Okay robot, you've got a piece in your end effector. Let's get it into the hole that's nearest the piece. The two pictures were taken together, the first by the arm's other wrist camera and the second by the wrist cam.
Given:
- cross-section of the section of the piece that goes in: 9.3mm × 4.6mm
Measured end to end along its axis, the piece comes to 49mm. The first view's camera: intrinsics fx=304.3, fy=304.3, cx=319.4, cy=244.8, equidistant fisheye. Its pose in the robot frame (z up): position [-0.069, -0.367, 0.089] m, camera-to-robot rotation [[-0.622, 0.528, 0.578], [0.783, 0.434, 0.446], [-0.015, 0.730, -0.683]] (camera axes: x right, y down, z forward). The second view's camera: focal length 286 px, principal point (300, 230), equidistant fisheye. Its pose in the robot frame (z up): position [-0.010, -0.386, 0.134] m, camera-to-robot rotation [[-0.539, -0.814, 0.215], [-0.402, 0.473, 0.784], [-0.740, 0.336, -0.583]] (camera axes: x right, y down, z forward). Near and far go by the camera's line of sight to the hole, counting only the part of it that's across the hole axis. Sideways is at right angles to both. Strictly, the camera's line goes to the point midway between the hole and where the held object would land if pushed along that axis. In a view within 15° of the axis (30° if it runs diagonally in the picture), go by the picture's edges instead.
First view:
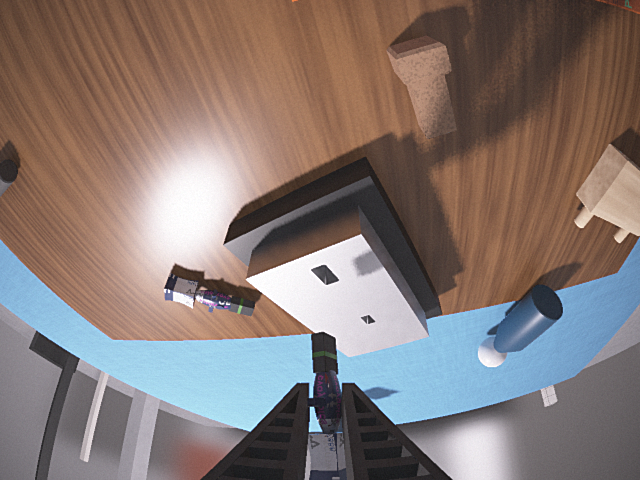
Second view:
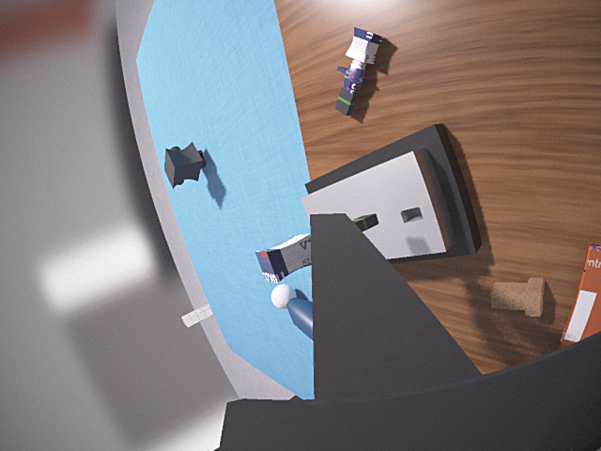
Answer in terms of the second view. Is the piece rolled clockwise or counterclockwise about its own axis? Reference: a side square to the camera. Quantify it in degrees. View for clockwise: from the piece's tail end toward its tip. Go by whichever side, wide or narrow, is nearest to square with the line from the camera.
10° clockwise
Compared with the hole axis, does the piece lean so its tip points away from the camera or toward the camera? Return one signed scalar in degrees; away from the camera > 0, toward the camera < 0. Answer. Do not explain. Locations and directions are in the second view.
-9
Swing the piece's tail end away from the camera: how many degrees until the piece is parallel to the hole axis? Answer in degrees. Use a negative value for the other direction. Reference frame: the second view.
-9
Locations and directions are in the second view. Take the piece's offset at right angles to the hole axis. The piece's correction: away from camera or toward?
Toward the camera.
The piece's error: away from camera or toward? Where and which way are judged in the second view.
Away from the camera.
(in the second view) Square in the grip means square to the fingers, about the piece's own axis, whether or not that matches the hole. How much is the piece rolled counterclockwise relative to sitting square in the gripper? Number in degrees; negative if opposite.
28
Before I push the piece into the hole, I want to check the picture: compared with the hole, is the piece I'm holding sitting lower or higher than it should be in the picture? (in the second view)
higher
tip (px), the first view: (323, 335)
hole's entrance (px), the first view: (325, 275)
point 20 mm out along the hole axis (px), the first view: (325, 327)
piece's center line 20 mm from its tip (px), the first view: (327, 394)
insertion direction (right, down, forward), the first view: [0.02, -0.73, 0.68]
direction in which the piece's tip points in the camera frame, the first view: [-0.06, -0.83, 0.56]
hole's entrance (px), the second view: (411, 215)
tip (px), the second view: (370, 219)
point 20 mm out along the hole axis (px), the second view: (388, 230)
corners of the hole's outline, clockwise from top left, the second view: (399, 211), (419, 206), (423, 219), (404, 223)
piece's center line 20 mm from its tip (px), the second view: (333, 236)
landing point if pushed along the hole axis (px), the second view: (392, 207)
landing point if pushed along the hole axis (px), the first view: (324, 292)
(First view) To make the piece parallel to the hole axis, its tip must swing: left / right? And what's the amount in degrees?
4° right
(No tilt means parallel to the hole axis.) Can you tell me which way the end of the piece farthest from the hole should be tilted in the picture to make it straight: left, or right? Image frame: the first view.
Left
